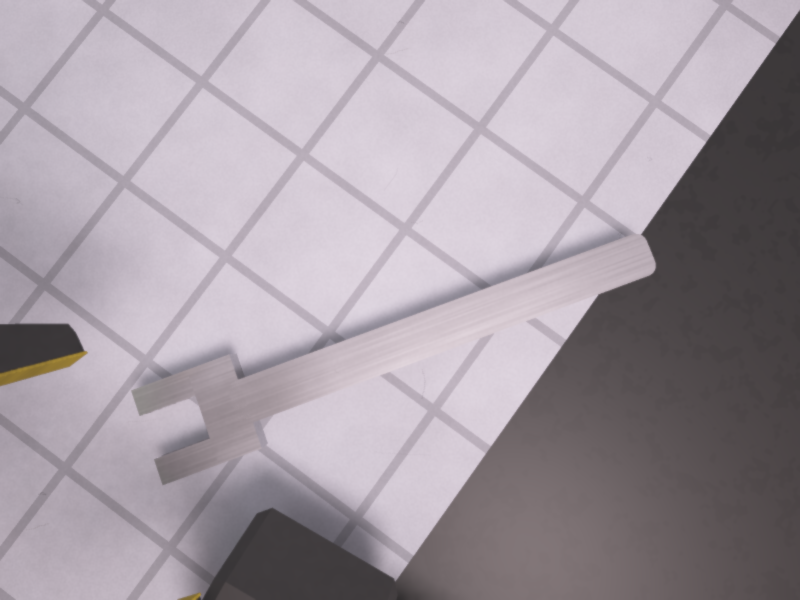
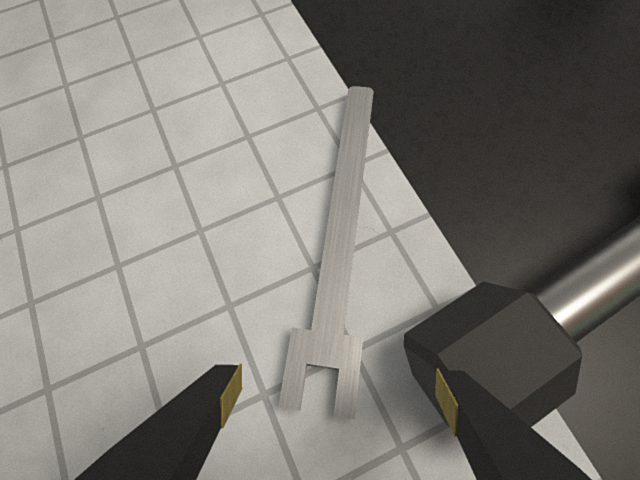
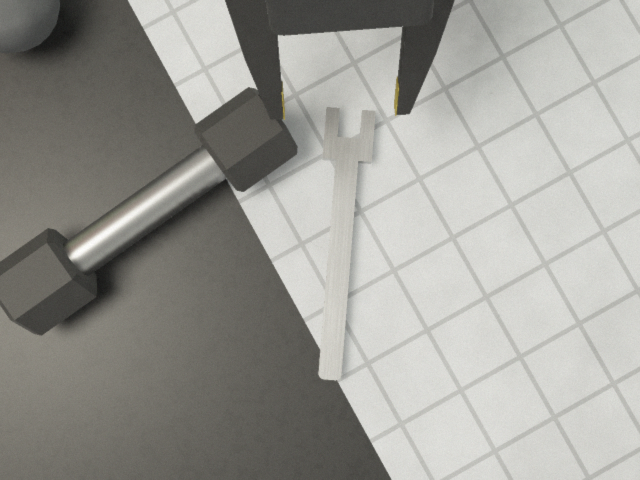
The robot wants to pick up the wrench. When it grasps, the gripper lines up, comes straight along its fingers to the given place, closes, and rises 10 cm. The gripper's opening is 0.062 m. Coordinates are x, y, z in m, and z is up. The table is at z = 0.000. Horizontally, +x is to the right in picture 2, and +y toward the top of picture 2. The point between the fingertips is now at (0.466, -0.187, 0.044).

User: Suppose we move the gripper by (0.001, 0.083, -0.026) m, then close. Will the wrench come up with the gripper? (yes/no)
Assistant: no

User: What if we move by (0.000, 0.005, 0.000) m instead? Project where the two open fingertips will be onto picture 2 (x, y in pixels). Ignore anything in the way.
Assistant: (243, 360) and (434, 365)

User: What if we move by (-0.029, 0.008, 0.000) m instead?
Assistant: (158, 351) and (344, 356)

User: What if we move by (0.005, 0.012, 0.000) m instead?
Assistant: (260, 339) and (448, 343)

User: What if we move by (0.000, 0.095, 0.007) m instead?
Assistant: (255, 124) and (413, 123)

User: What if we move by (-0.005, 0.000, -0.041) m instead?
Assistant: (251, 384) and (401, 388)

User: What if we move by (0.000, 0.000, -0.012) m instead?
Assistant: (249, 378) and (428, 383)
